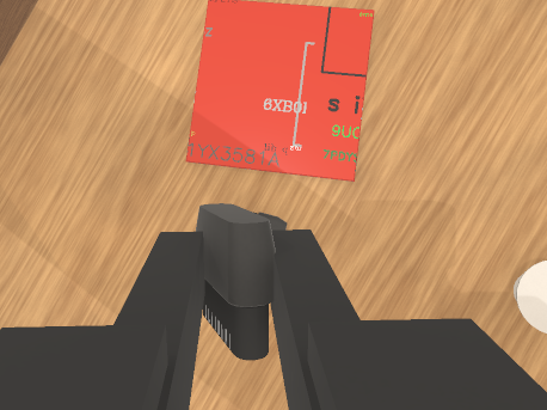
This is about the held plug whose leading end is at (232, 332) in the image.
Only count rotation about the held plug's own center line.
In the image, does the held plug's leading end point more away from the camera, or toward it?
away
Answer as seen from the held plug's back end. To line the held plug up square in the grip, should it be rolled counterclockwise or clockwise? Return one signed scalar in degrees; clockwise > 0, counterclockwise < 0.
19
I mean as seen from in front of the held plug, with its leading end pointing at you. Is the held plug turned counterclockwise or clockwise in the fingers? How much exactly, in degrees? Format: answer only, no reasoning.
clockwise, 19°
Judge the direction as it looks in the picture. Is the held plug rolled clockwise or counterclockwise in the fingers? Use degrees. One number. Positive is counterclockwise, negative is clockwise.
19
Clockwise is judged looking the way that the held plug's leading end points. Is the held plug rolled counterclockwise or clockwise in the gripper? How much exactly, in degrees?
counterclockwise, 19°
